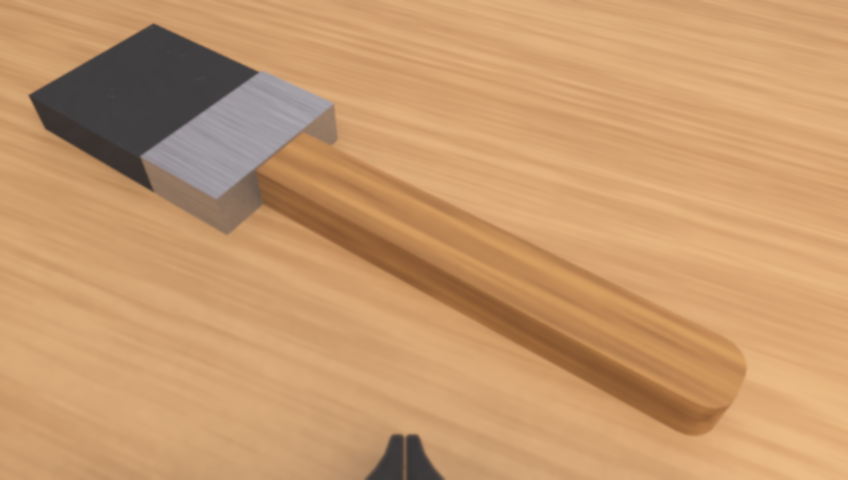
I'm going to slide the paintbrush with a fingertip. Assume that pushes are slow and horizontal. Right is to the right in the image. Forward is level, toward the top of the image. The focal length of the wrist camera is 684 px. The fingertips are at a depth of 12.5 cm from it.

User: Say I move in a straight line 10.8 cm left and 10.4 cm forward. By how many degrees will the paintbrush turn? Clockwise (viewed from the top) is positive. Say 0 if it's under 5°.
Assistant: 0

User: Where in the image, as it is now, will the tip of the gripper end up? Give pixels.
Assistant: [24, 101]
